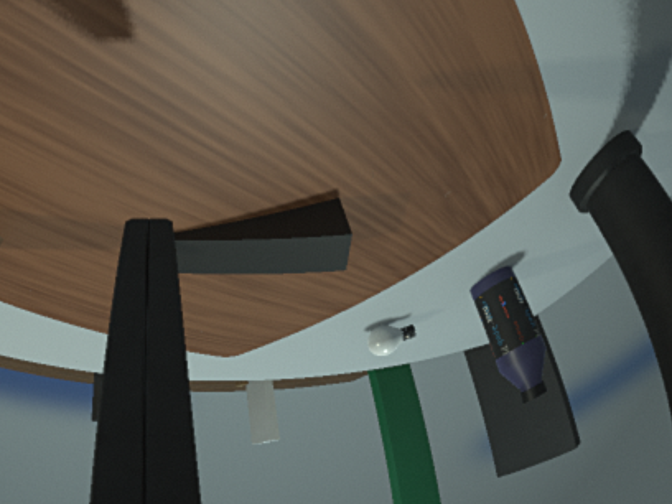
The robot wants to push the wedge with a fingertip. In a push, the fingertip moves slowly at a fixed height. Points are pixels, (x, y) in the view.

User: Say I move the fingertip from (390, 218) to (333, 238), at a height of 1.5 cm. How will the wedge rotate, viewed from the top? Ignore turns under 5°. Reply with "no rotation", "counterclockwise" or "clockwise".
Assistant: no rotation
